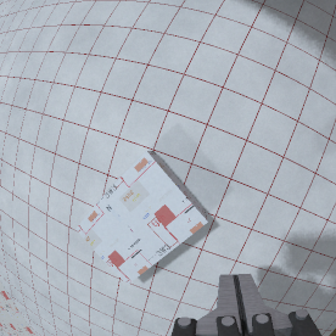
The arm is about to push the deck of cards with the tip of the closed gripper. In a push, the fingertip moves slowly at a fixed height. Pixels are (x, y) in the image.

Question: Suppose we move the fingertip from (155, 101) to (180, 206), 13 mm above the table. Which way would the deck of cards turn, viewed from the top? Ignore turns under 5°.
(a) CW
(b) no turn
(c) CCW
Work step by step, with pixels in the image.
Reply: In the image, it goes mostly down.
The center of mass is at (137, 222).
The push's line passes right of the center of mass.
Pushing down, right of the center of mass, turns it clockwise.
Answer: a
